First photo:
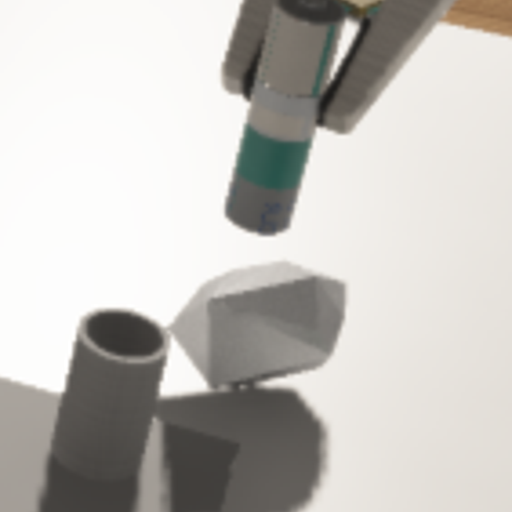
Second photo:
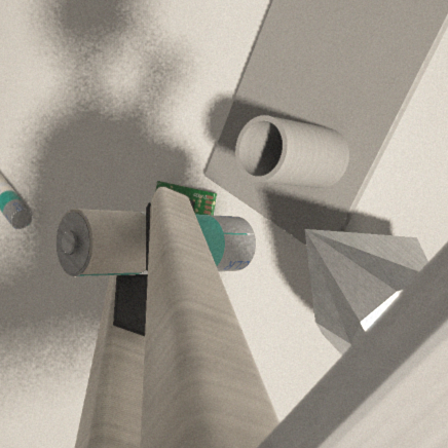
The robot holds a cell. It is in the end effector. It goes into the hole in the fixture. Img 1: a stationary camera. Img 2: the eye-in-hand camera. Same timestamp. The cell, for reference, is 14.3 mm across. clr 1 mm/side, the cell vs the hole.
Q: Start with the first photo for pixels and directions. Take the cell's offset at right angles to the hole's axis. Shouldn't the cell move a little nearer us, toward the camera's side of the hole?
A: Yes
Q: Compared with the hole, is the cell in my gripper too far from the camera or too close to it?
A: It's too far from the camera.
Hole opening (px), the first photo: (124, 334)
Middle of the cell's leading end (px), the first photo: (256, 217)
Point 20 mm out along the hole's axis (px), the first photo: (142, 253)
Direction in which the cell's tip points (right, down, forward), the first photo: [-0.12, 0.84, 0.53]
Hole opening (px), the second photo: (260, 148)
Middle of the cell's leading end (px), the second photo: (235, 243)
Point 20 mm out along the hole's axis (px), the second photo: (212, 141)
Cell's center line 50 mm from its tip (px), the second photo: (72, 242)
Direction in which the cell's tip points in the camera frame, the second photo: [0.79, 0.02, 0.61]
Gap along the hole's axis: 21.5 mm
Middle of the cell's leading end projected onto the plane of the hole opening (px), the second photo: (287, 243)
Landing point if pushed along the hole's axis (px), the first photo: (234, 302)
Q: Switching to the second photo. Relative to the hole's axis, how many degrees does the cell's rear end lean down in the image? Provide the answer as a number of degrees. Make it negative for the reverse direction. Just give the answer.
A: 0
